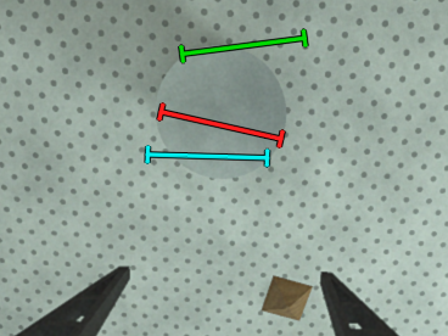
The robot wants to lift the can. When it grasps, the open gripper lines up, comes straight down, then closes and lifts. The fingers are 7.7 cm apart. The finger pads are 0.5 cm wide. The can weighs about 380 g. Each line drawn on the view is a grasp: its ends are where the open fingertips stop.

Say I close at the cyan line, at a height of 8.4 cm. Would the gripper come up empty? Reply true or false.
true
